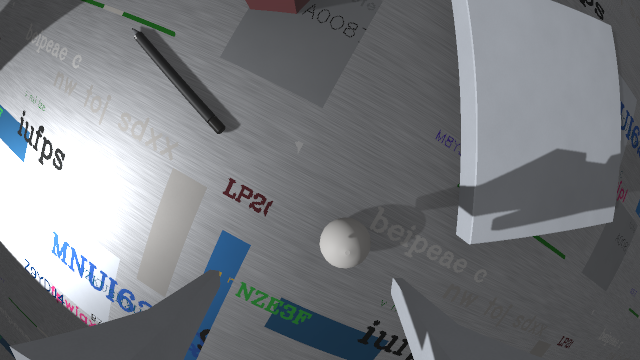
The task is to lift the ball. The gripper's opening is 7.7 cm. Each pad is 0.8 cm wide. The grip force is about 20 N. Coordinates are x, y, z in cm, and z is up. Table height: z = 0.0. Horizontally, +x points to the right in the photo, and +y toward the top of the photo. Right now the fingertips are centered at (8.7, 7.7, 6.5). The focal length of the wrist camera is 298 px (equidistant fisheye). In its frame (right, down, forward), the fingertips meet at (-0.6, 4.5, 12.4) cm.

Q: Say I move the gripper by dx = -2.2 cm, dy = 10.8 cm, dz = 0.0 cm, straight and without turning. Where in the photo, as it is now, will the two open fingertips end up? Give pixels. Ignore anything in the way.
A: (166, 35) and (345, 29)

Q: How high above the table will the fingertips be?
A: 6.5 cm

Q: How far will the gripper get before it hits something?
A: All the way

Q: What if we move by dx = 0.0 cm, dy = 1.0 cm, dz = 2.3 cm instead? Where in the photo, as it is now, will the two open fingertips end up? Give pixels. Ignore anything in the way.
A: (198, 280) and (408, 290)

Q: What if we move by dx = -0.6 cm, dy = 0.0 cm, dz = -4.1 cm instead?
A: (231, 245) and (365, 251)

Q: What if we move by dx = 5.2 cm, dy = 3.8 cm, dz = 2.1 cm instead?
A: (341, 208) and (530, 211)

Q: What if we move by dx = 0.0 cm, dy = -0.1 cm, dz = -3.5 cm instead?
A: (239, 251) and (377, 257)
